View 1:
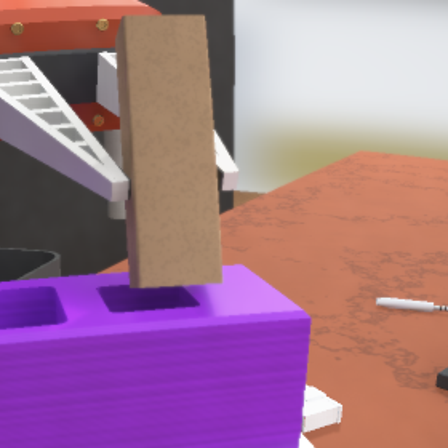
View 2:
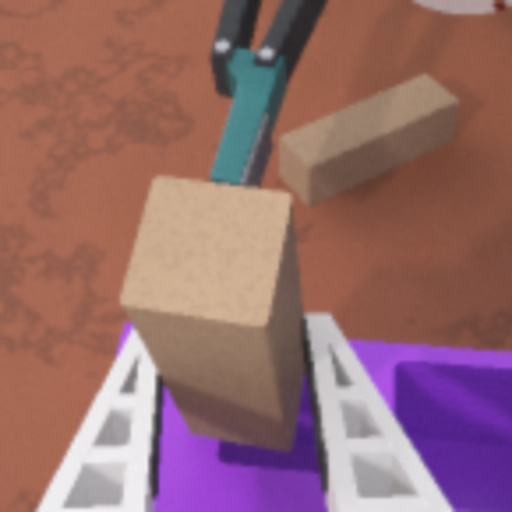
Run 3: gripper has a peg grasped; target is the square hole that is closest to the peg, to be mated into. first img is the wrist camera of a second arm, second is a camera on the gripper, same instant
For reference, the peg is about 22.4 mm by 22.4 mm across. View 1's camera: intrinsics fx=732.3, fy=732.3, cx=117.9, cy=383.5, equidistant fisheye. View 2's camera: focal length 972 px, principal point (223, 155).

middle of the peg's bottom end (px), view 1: (174, 285)
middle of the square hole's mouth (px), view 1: (146, 296)
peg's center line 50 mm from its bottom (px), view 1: (163, 106)
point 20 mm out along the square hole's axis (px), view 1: (145, 225)
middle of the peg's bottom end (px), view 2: (249, 391)
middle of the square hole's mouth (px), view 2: (281, 416)
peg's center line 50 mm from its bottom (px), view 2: (224, 304)
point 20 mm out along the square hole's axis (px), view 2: (279, 362)
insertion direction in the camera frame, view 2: [0.06, 0.73, 0.68]
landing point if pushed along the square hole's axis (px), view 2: (249, 400)
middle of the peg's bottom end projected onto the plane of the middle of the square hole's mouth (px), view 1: (174, 297)
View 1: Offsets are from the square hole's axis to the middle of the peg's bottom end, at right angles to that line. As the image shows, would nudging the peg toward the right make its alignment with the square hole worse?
Yes
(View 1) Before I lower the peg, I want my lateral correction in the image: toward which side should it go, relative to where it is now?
The left.
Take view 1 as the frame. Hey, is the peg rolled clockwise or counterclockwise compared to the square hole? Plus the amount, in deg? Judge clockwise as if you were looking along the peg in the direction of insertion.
clockwise, 5°
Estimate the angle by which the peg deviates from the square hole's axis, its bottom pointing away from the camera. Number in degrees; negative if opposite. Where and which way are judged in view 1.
-16
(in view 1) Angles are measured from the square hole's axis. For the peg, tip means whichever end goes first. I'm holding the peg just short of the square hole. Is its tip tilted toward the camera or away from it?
Toward the camera.
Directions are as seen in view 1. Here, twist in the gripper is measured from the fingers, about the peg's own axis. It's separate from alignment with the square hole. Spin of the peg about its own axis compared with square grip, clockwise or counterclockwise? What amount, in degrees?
clockwise, 13°
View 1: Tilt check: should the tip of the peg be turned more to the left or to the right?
left
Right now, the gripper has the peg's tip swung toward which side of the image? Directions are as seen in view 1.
Right
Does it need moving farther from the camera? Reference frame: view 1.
Yes.
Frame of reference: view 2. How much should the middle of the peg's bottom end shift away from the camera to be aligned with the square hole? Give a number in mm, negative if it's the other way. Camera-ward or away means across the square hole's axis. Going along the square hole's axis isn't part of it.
-4.3
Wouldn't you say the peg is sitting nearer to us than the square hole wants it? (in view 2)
No
